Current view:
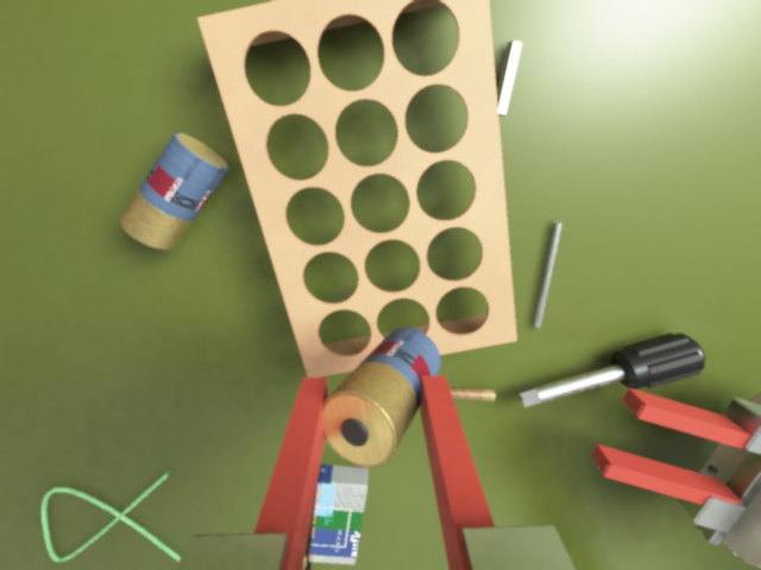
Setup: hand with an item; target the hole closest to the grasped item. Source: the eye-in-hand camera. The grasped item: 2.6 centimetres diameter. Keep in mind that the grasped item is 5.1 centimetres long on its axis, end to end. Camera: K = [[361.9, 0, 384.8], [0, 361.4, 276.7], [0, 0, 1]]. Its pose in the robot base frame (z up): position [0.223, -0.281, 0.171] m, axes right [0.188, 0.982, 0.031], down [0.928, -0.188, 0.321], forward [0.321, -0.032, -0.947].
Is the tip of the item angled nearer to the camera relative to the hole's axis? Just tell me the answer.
no
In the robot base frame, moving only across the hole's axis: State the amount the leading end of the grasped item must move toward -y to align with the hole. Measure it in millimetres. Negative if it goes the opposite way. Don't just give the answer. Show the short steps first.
Move to the right ≈ -0.6 mm, along [0.01, 1.00, 0.00]
Move further from the camera ≈ 0.8 mm, along [1.00, -0.01, 0.00]
y: -0.6 × 1.0 + 0.8 × -0.01 = -0.6 mm
Final answer: +0.6
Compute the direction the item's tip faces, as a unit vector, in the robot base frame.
[0.12, 0.40, -0.91]
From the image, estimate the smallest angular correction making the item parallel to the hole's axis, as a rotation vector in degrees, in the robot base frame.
[-24, 7, 0]
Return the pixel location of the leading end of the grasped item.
[410, 356]
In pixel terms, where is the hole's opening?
[403, 322]
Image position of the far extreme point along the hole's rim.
[407, 346]
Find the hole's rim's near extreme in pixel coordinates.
[398, 298]
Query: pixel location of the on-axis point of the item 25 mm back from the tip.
[387, 387]
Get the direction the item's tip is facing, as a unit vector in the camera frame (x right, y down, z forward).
[0.39, -0.25, 0.88]
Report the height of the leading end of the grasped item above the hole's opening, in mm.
33.6 mm
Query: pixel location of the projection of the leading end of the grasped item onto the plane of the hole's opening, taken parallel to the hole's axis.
[404, 321]
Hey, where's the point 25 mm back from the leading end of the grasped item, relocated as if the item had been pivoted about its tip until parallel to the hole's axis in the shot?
[417, 393]
